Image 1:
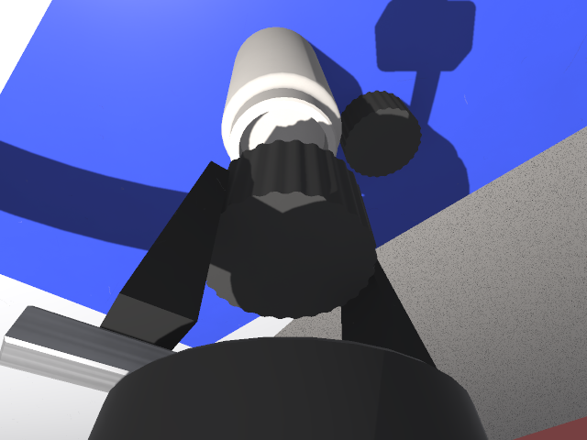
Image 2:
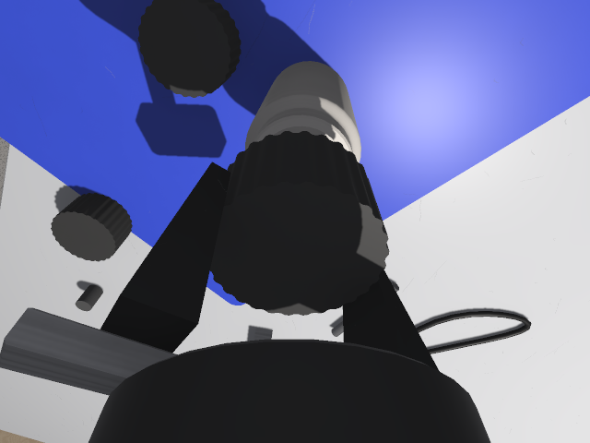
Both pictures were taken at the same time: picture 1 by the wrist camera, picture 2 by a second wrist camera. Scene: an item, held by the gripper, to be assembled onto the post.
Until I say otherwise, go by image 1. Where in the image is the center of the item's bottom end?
[288, 206]

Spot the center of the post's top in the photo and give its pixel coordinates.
[283, 152]

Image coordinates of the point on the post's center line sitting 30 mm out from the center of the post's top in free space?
[287, 191]

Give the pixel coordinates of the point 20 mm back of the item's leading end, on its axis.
[287, 241]

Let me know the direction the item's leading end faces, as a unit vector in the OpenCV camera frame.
[0.00, -0.62, 0.78]

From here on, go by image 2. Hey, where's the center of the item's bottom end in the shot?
[295, 200]

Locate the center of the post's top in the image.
[300, 169]

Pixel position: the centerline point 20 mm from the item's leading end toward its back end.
[296, 235]

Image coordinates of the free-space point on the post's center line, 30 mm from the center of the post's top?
[296, 202]

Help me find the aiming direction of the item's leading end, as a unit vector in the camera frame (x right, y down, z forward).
[0.00, -0.62, 0.78]

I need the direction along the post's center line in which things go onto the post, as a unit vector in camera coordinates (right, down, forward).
[0.07, -0.57, 0.82]

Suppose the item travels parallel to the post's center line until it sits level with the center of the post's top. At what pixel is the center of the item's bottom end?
[300, 161]

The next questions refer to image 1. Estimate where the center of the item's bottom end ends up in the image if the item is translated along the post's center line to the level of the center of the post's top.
[284, 159]

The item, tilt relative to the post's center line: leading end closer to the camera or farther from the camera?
Farther

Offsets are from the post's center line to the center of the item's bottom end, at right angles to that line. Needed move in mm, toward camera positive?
4 mm

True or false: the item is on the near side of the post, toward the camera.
False

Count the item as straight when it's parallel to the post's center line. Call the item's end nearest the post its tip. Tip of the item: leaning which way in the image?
Right

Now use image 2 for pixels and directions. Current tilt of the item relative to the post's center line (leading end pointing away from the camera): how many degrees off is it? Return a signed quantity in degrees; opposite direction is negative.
-3

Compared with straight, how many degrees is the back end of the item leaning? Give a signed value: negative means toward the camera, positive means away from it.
+3°
